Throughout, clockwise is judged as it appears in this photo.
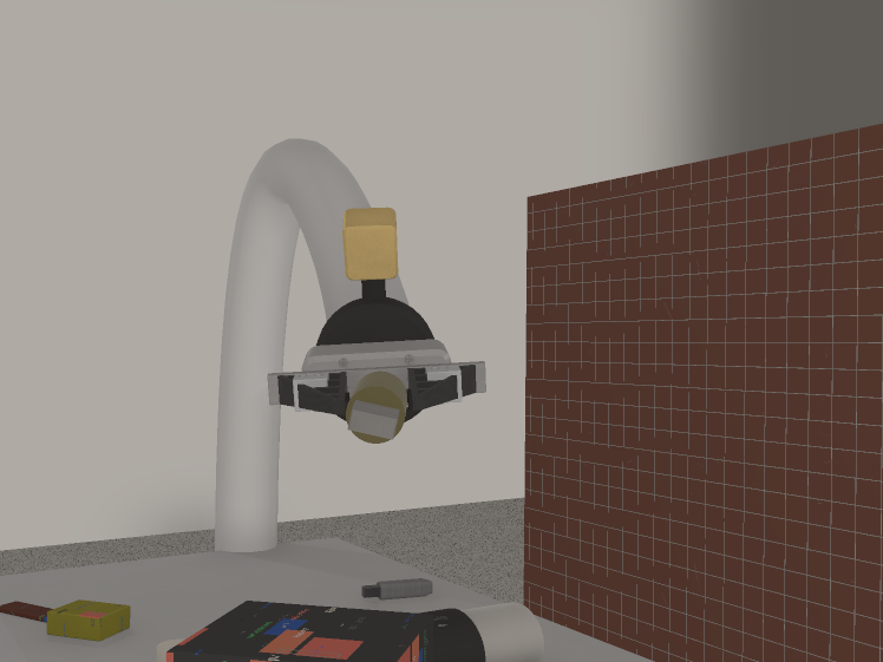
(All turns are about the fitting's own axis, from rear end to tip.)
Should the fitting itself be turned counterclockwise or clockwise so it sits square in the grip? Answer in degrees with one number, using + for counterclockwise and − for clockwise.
+15
